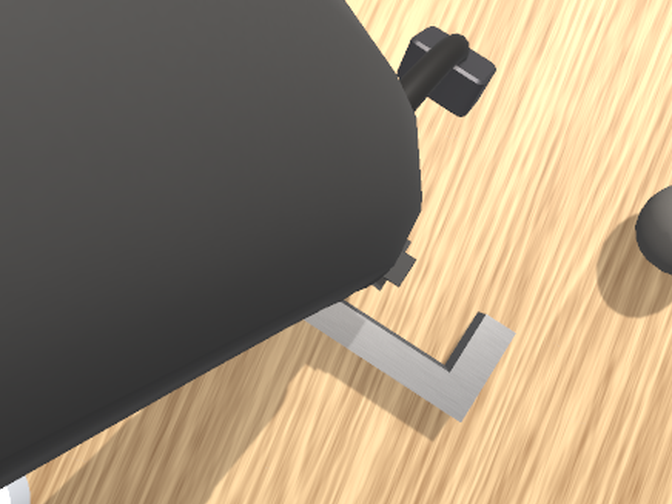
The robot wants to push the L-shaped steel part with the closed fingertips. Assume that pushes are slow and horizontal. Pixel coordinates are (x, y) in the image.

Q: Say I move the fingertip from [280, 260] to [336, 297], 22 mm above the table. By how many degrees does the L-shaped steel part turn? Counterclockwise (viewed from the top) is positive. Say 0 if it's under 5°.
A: 0
